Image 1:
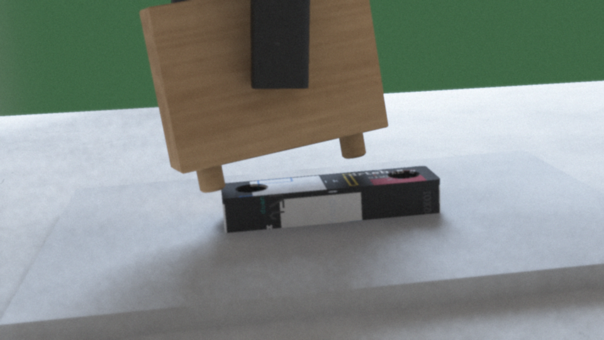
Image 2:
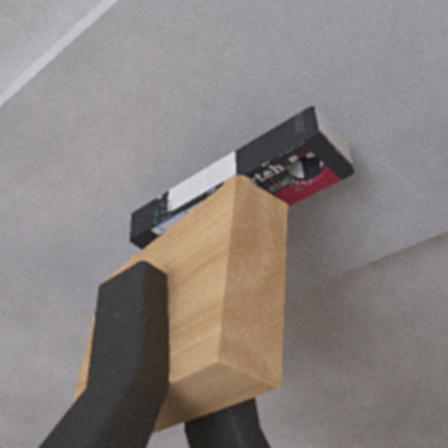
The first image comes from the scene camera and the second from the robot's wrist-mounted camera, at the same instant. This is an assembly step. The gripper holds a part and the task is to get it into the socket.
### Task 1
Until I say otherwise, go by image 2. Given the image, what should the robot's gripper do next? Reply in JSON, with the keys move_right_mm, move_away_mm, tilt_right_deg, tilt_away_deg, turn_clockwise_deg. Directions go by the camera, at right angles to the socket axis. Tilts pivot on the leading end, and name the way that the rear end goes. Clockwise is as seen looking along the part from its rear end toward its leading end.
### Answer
{"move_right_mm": 11.6, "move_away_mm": -2.9, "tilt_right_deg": 7, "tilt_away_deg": -1, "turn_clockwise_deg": 14}
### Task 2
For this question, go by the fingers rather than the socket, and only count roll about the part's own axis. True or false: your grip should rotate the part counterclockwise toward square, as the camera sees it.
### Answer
False
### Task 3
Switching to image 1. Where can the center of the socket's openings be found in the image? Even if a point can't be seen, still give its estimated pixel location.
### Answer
x=328, y=181
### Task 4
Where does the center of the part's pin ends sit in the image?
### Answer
x=285, y=172
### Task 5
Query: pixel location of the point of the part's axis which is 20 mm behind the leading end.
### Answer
x=272, y=100
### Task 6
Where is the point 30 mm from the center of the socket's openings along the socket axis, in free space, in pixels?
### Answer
x=322, y=69
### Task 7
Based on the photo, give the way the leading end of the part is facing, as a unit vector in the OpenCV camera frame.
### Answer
[0.17, 0.97, 0.18]
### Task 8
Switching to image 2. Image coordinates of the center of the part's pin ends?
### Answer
x=186, y=225
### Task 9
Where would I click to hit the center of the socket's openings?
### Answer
x=232, y=209
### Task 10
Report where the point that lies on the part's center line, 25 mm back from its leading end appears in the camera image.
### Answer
x=172, y=311
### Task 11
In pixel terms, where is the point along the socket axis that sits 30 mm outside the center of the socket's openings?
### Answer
x=238, y=314
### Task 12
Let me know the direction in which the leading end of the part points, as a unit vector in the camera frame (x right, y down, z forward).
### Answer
[0.17, -0.80, 0.57]
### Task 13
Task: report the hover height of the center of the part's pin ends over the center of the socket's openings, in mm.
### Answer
2.2 mm
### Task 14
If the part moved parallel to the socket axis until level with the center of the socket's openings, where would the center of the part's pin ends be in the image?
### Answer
x=186, y=218
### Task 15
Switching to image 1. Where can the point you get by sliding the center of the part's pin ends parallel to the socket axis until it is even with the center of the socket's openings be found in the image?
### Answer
x=286, y=180
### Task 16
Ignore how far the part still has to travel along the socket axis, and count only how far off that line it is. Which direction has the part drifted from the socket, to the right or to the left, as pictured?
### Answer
It has drifted to the left.
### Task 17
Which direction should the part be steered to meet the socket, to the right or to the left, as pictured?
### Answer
It should be steered to the right.
